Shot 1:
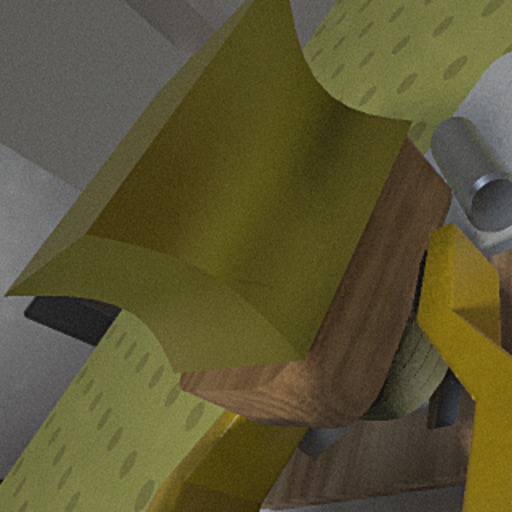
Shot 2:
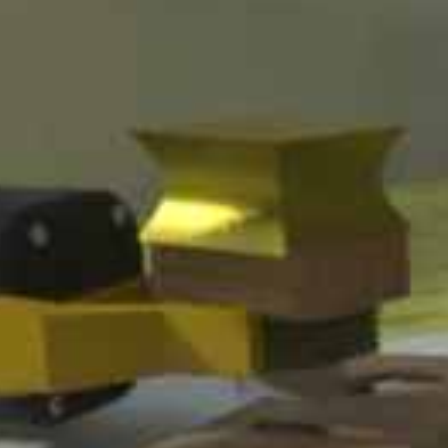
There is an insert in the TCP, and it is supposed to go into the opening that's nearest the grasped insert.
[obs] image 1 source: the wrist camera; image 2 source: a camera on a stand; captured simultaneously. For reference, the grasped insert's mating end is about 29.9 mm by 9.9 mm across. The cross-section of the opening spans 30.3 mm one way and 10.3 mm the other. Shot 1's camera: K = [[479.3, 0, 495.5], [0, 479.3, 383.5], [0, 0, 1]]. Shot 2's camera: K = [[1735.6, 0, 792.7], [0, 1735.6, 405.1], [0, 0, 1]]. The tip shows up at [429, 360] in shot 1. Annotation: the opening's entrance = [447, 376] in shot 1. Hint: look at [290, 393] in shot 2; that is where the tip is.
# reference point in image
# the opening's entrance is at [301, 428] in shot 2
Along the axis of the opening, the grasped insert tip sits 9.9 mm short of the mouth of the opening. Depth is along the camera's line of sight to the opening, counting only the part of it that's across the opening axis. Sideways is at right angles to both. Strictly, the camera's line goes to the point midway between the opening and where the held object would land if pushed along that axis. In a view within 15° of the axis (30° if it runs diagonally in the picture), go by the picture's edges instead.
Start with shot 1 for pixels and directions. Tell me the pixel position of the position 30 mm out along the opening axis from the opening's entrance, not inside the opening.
[364, 318]
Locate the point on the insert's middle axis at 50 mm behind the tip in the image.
[249, 226]
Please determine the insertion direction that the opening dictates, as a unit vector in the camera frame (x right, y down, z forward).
[0.55, 0.43, 0.72]
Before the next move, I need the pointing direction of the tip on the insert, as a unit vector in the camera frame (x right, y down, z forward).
[0.55, 0.44, 0.71]
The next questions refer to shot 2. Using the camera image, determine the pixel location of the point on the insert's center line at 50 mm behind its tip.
[276, 203]
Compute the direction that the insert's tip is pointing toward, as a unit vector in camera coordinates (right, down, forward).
[-0.01, 0.97, 0.26]
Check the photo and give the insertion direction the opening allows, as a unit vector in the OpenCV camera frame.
[0.01, 0.97, 0.25]
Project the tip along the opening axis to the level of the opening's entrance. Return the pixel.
[293, 430]
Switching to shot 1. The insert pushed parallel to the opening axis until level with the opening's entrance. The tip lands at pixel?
[453, 377]
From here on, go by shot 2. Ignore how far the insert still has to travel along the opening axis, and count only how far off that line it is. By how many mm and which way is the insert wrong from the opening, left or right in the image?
1.9 mm left
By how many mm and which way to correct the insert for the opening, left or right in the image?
1.9 mm right
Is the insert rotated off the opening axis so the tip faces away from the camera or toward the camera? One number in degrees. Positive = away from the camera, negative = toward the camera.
1
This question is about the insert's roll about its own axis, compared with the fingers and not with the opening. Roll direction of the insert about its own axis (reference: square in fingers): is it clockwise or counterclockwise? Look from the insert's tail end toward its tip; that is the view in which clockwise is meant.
clockwise
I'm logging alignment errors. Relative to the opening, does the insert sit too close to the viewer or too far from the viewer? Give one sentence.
It sits too close to the viewer.
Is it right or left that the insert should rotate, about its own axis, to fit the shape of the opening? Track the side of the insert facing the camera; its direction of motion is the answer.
right
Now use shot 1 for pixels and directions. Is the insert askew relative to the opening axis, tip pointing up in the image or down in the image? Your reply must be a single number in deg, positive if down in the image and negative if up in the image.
1
